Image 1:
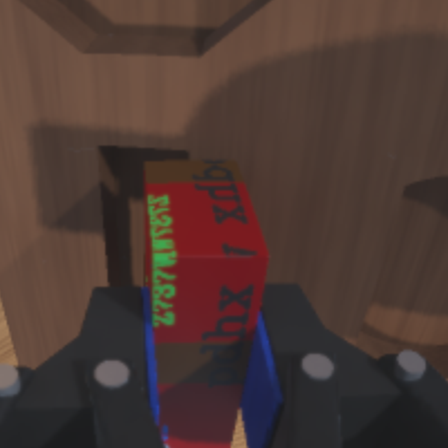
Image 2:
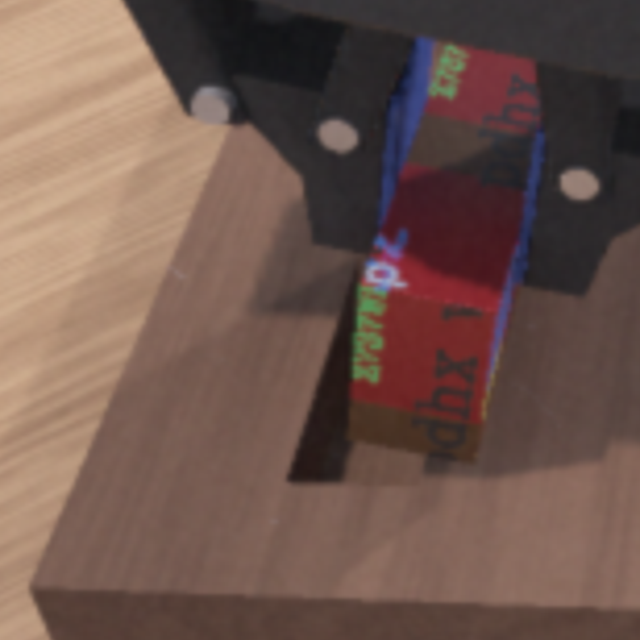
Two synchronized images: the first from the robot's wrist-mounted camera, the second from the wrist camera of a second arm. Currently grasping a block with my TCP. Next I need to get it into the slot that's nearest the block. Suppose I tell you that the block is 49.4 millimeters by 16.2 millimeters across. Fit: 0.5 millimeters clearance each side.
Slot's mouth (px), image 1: x=145, y=254
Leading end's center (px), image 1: x=184, y=268
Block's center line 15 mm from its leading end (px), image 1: x=192, y=321
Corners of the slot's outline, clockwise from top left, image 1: x=96, y=145, x=189, y=150, x=183, y=341, x=112, y=333
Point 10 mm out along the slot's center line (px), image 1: x=136, y=285
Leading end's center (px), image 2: x=452, y=314
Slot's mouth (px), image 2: x=393, y=341
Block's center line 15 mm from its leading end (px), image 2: x=462, y=234
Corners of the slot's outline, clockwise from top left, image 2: x=371, y=216, x=486, y=219, x=417, y=486, x=285, y=482
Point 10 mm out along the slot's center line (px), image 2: x=381, y=288
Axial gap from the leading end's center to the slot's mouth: 4.5 mm
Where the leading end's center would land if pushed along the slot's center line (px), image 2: x=456, y=338
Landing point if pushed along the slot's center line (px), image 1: x=186, y=255
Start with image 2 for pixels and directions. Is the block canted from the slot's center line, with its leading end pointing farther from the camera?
Yes
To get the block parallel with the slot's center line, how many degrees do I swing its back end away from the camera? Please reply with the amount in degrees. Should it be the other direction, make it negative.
4
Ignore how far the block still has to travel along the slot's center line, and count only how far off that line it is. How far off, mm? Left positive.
-8.4 mm
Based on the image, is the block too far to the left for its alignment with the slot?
No
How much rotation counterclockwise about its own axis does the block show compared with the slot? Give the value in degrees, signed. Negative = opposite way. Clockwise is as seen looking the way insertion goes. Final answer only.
-1
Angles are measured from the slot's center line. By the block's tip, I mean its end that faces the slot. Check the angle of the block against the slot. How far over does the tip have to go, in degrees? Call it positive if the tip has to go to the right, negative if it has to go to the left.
+12°
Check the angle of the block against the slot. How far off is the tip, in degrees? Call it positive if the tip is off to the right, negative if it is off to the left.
-12°
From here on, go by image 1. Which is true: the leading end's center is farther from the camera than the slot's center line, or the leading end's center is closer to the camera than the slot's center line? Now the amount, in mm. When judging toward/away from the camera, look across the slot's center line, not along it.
2.4 mm closer
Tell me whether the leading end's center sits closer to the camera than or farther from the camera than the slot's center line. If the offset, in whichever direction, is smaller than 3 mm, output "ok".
ok
